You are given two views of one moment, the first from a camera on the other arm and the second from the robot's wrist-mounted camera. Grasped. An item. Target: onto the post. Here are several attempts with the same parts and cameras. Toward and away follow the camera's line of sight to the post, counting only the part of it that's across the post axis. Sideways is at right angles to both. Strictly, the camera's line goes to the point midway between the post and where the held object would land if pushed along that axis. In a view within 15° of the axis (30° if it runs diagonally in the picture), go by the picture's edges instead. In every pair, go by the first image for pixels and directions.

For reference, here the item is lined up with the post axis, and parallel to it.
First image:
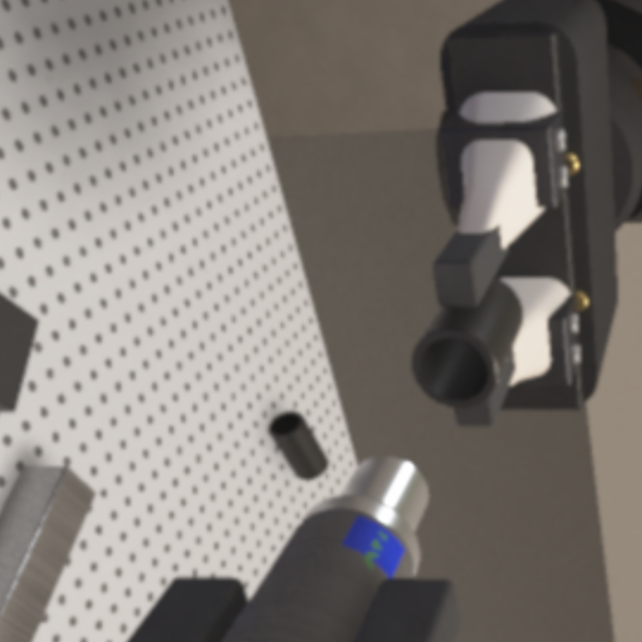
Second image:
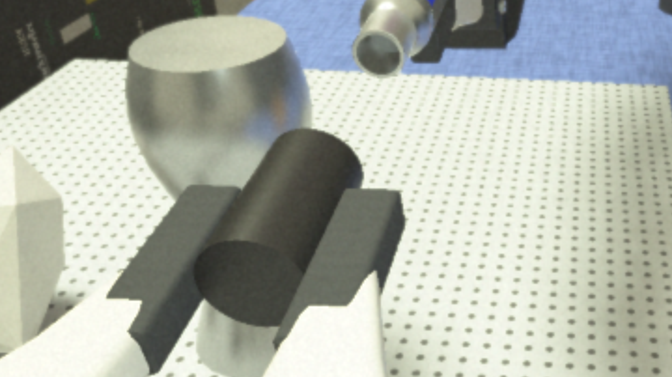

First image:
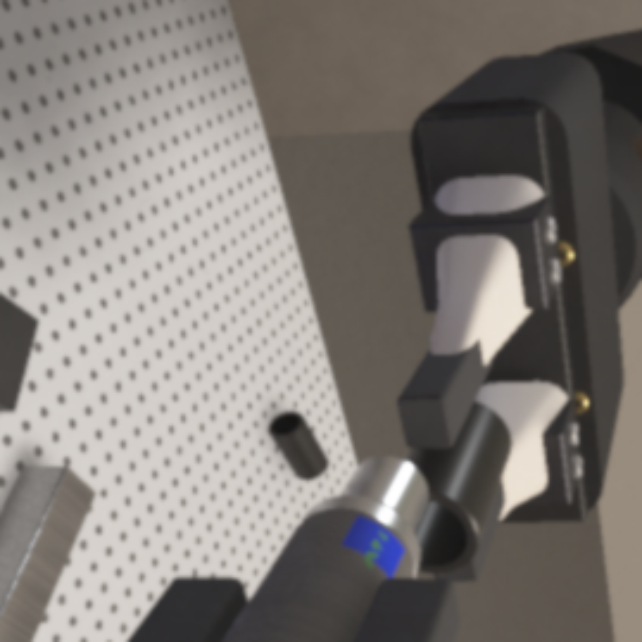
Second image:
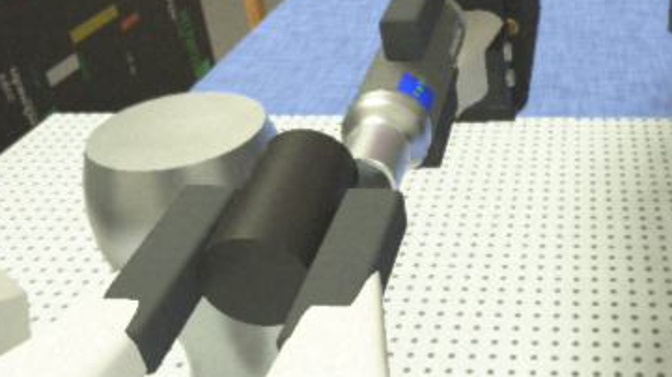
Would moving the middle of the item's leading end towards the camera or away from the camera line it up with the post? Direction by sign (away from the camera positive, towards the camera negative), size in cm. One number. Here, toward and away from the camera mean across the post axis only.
-0.51

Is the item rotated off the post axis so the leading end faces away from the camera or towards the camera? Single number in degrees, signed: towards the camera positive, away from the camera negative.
-2

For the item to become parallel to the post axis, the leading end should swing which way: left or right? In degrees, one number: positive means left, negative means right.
1

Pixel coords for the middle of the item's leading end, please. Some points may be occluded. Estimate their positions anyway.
x=426, y=534

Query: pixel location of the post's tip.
x=390, y=489
